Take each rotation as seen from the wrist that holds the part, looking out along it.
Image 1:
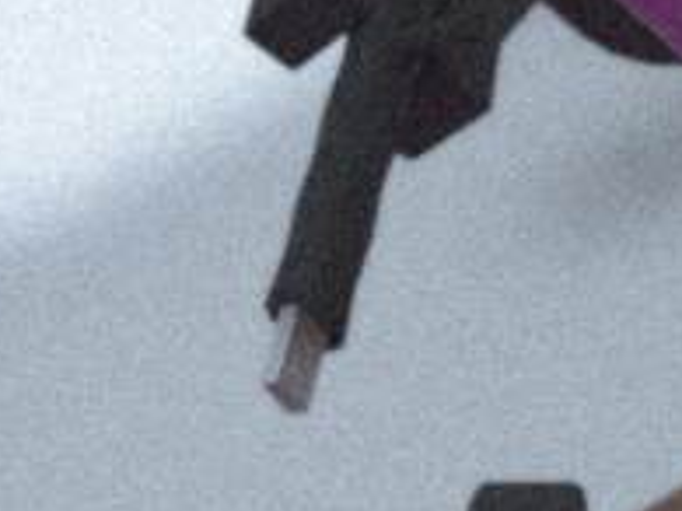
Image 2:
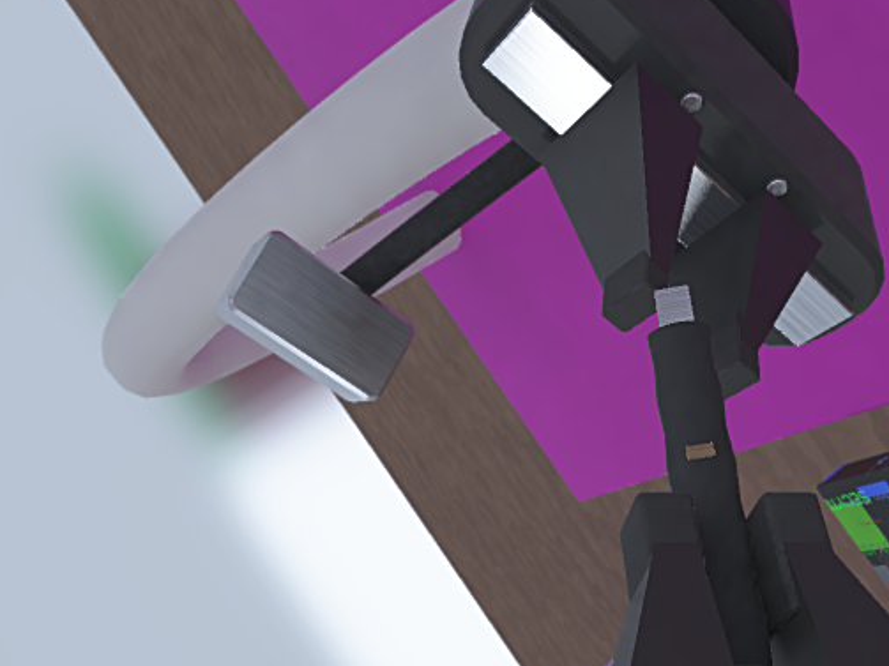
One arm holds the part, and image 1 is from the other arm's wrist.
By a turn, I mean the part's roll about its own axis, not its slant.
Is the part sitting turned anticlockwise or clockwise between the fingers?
anticlockwise
